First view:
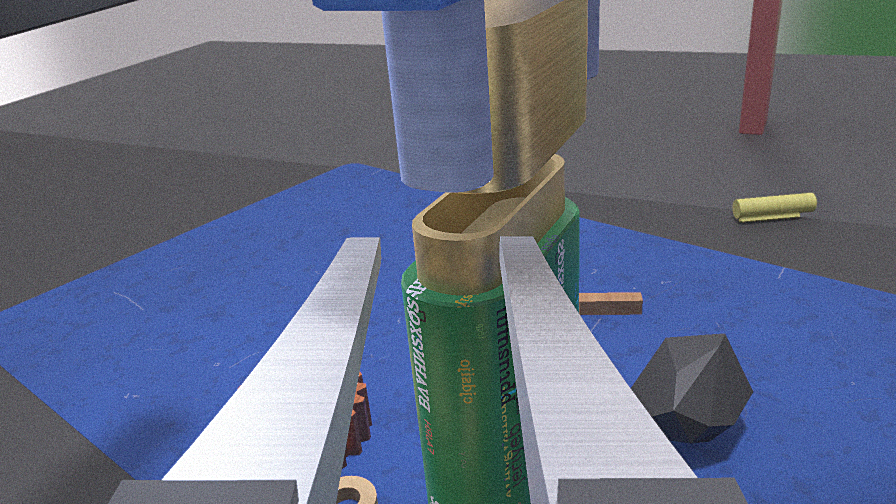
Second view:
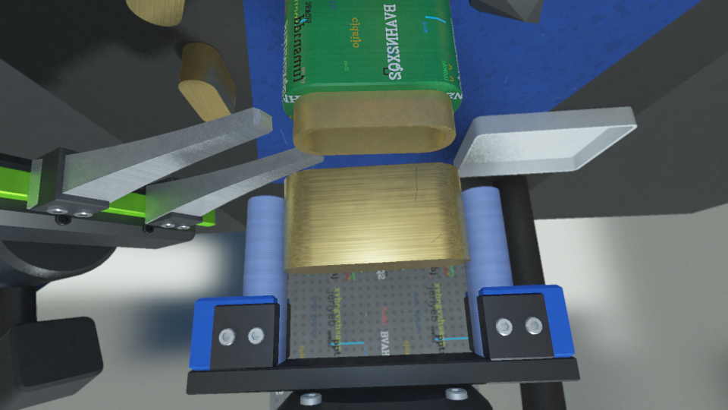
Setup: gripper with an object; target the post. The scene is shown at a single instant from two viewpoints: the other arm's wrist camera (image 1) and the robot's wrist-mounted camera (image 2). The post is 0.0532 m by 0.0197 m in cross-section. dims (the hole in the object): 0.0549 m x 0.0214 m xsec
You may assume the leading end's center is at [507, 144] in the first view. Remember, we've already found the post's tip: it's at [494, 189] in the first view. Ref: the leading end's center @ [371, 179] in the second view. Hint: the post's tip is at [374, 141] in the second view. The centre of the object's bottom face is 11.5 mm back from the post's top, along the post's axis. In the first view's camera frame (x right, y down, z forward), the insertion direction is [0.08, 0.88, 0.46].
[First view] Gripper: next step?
Twist the object 3 degrees clockwise, as seen from its back end. Move the object 3 mm left and 3 mm to the far side. Then slide it straight on.

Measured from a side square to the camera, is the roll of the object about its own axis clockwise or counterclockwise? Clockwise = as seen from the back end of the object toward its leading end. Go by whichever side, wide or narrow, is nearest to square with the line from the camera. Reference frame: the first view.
clockwise
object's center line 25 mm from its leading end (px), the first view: [503, 23]
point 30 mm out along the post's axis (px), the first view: [487, 54]
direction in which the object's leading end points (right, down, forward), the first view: [0.07, 0.89, 0.45]
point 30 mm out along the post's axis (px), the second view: [379, 230]
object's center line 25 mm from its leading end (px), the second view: [376, 253]
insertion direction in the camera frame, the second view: [-0.04, -0.96, 0.28]
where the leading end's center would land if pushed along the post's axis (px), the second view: [369, 147]
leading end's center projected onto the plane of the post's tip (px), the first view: [509, 193]
